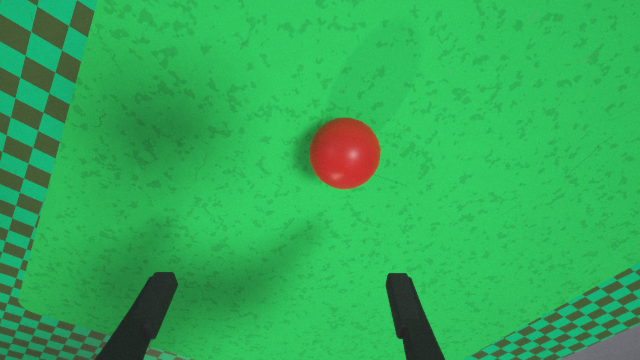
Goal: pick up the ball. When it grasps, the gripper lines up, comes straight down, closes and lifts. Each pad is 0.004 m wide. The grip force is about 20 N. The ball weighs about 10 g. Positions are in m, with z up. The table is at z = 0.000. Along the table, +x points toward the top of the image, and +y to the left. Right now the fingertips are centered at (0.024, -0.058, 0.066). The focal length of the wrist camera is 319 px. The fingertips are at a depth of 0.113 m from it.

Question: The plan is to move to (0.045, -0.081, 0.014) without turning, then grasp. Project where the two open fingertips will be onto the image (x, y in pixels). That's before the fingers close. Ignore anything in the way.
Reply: (257, 152) and (420, 154)

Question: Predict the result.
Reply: It's held firmly, and lifts cleanly.

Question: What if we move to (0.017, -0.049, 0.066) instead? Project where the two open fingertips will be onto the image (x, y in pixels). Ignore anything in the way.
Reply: (155, 290) and (358, 290)

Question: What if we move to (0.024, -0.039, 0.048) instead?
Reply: (144, 241) and (330, 242)
